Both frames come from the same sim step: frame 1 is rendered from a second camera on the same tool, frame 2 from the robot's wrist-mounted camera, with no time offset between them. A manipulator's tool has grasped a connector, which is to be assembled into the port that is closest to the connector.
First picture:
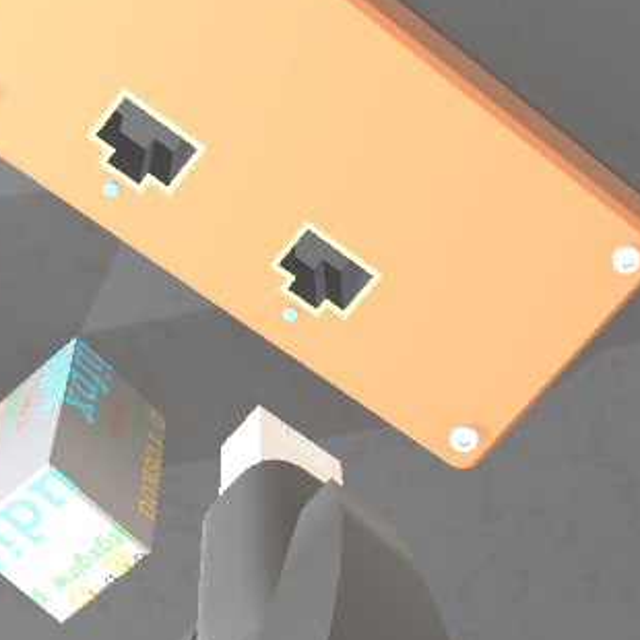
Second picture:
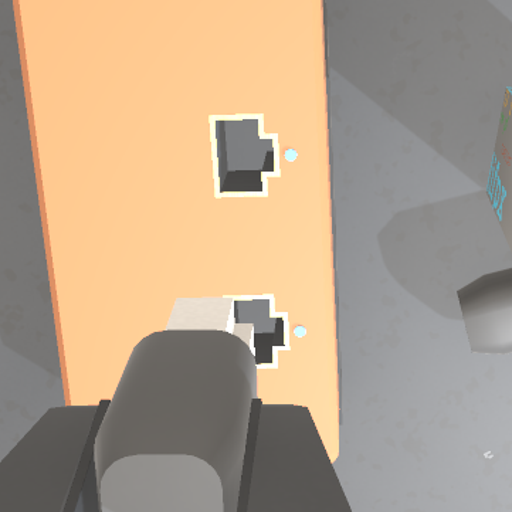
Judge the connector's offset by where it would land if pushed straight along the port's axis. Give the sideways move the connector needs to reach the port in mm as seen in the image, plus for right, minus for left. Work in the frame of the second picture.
-3.5 mm
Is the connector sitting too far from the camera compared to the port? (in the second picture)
Yes
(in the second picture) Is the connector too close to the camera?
No.
